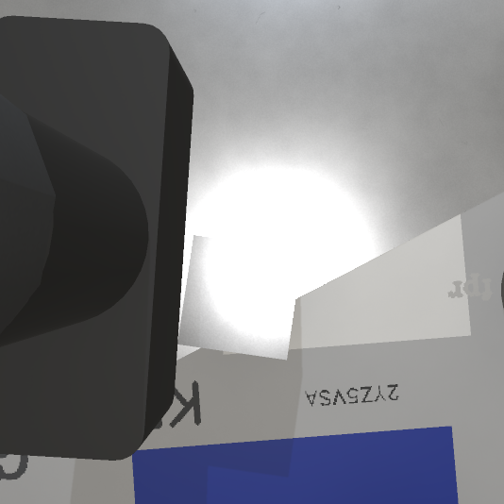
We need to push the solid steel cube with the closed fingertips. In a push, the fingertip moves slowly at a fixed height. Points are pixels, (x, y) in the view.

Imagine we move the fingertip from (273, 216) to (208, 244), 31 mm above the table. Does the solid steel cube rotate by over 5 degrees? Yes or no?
Yes

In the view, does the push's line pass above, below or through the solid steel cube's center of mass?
Above it

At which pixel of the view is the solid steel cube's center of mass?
(244, 293)

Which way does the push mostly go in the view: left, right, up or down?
left
